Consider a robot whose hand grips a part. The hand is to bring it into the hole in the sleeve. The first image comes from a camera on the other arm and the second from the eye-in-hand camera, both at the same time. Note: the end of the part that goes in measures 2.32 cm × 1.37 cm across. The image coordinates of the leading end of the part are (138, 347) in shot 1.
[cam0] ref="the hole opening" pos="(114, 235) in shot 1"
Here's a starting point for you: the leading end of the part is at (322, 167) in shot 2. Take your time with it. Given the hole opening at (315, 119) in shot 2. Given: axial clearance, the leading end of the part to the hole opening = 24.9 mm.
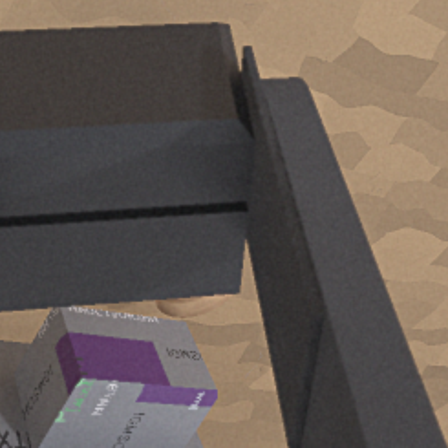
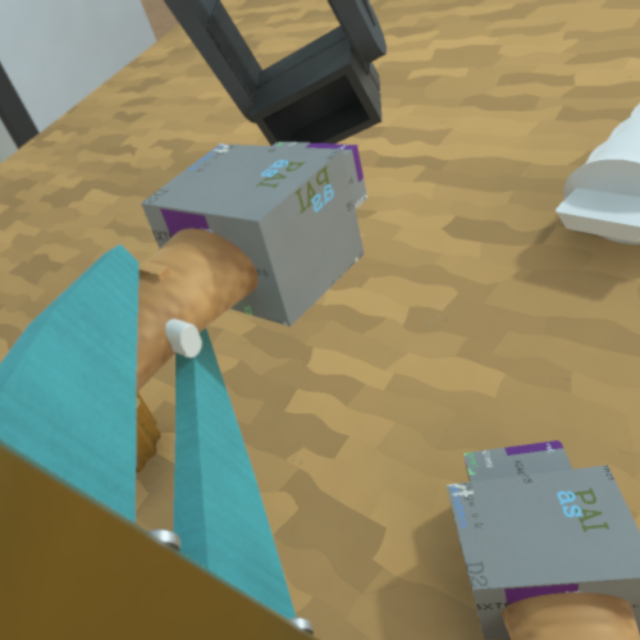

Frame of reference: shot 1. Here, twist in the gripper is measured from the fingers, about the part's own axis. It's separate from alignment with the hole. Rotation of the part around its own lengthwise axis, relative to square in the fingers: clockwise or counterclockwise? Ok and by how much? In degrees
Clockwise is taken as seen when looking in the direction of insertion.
clockwise, 6°
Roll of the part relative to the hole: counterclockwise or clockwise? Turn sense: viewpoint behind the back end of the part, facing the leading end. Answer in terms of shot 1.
clockwise
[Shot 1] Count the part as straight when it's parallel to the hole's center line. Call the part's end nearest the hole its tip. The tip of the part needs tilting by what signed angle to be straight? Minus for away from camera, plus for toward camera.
+18°
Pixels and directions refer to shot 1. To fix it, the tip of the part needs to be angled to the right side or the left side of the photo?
It needs to be angled to the left side.
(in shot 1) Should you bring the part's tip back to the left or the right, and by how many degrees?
The left, 28°
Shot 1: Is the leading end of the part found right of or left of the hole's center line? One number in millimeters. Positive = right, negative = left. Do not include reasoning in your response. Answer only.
2.9
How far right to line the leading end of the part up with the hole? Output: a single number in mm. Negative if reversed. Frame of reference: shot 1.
-2.9
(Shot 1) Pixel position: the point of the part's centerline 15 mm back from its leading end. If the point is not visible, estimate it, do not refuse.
(91, 424)
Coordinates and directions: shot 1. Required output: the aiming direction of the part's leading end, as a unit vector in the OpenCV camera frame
[0.48, -0.84, -0.24]
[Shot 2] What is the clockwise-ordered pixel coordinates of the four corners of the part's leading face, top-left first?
(280, 142), (357, 144), (367, 194), (292, 187)
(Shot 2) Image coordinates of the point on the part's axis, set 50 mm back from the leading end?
(185, 285)
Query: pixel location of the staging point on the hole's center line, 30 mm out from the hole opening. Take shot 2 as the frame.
(311, 185)
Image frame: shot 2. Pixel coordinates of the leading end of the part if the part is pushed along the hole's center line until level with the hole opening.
(325, 113)
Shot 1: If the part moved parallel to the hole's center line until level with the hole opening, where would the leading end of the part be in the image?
(137, 234)
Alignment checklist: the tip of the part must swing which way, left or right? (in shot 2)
left
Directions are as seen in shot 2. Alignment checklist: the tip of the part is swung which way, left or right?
right
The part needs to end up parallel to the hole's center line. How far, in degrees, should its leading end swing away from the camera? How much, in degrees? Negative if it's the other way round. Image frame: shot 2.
1
